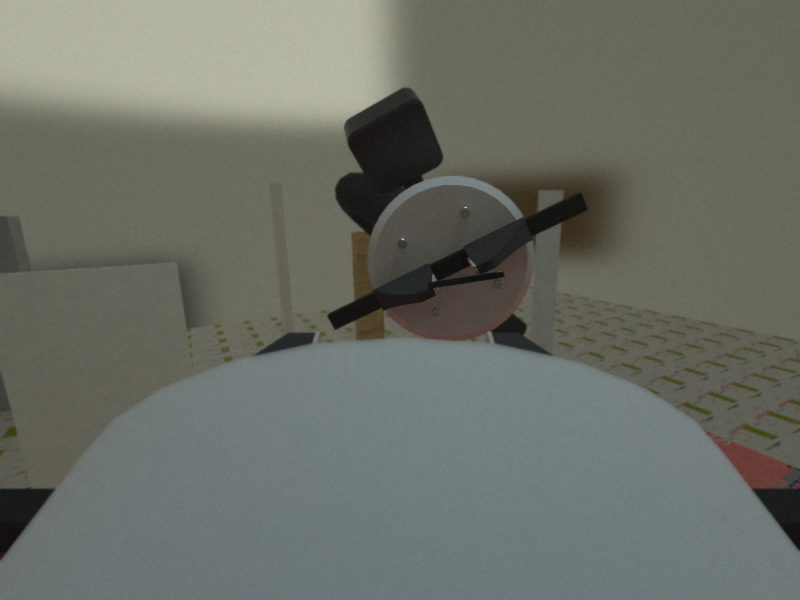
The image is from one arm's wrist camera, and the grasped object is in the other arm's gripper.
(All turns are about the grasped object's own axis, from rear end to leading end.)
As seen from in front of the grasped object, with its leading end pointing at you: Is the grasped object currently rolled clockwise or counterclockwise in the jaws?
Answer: Clockwise
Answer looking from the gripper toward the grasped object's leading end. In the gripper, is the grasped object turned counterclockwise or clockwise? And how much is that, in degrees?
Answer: 17 degrees counterclockwise
